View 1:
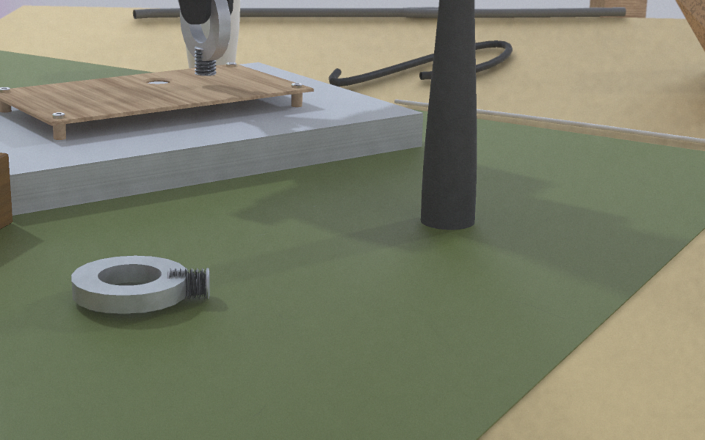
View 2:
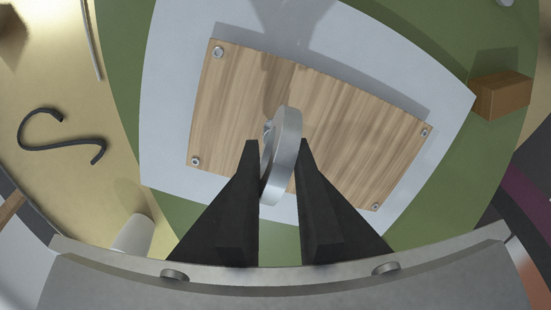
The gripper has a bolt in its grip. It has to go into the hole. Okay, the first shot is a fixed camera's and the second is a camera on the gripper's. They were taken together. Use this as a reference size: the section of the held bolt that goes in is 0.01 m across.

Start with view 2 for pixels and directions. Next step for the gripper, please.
Shift the bolt 0.45 cm right and 2.35 cm farther from the camera. Then slide it straight in.
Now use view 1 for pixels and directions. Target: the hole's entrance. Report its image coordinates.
[158, 80]
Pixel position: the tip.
[205, 74]
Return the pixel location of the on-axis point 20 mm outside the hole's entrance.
[156, 36]
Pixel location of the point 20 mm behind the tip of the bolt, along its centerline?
[205, 29]
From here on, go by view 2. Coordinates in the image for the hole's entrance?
[286, 164]
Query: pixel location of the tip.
[274, 127]
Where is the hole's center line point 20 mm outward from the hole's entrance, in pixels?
[289, 189]
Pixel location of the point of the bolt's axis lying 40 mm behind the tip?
[275, 184]
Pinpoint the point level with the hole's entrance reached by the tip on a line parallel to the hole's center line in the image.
[274, 122]
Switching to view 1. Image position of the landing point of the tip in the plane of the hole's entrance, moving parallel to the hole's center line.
[205, 85]
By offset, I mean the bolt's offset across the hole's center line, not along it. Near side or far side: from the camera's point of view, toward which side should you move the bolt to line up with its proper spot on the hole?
Far side
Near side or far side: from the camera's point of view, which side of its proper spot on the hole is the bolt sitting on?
Near side
